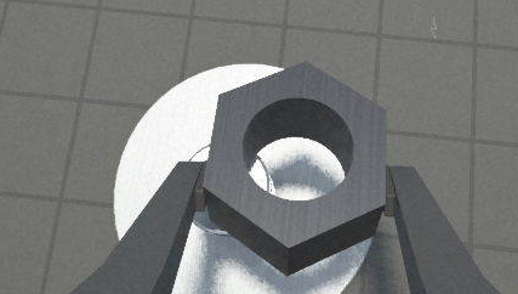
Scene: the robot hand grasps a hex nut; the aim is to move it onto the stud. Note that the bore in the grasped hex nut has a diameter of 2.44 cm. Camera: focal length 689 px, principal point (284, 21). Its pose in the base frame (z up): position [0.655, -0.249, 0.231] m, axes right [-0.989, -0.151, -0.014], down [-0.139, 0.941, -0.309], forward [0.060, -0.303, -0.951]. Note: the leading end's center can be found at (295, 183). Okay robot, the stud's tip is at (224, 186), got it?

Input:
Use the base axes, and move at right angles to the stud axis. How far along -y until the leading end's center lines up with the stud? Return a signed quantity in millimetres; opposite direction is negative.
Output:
-2.8
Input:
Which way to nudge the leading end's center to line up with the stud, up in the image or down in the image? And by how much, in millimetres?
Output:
0.1 mm down
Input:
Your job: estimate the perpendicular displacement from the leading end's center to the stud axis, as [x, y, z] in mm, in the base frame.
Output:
[17.9, 2.8, 0.0]
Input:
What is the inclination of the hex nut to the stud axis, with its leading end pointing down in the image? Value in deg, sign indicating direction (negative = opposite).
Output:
17.6
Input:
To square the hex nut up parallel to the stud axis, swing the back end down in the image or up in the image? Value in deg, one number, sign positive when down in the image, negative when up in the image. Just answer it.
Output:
17.6
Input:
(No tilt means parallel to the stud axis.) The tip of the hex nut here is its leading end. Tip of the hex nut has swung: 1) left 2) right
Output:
1
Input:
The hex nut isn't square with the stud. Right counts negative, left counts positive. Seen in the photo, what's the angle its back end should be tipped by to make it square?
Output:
1.6°
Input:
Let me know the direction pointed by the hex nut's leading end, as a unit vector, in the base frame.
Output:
[-0.02, 0.30, -0.95]
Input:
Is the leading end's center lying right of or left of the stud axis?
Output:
right
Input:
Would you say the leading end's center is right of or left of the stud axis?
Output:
right
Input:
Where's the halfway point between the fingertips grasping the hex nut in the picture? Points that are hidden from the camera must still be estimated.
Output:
(295, 171)
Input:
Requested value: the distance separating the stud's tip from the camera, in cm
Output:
18.1 cm
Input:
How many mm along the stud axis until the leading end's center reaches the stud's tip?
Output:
Unclear when looking along the axis: about 0 to 17 mm. A look from the side would help.
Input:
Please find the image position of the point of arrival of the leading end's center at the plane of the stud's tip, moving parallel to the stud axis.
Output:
(295, 185)
